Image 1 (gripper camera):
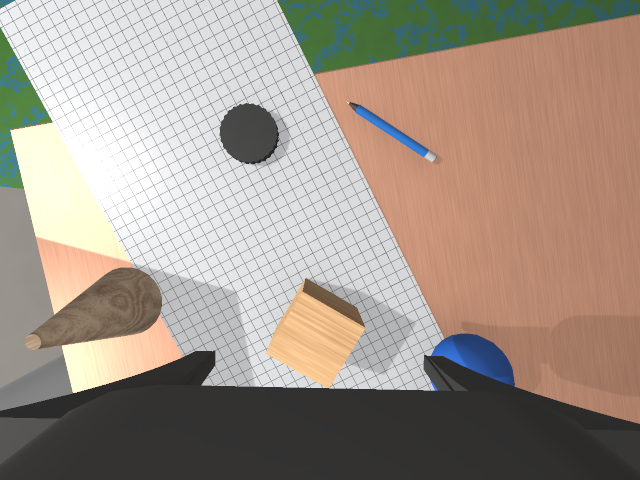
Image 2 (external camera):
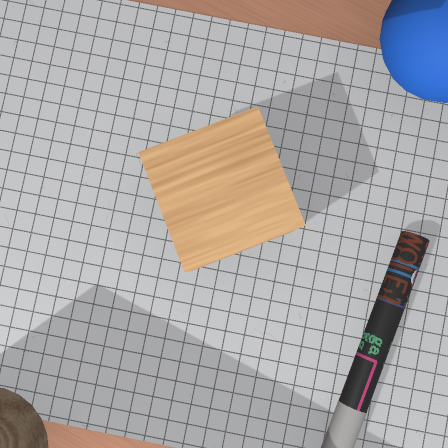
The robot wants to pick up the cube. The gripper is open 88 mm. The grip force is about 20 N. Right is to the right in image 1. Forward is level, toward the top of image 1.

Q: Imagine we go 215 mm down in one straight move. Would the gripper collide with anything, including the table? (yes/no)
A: yes
